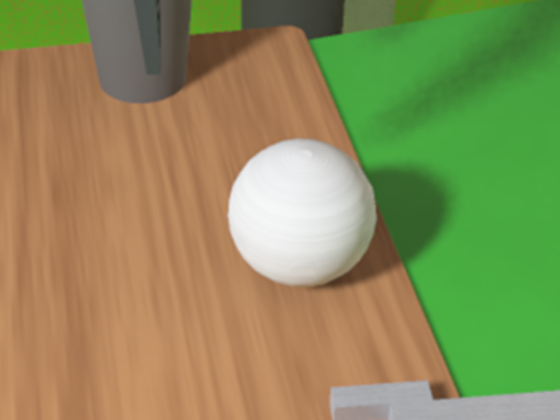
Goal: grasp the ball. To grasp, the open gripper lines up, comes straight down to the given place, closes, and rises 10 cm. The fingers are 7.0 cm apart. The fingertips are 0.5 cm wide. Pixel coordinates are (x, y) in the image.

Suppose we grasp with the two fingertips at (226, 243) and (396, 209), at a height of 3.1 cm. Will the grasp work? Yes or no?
Yes
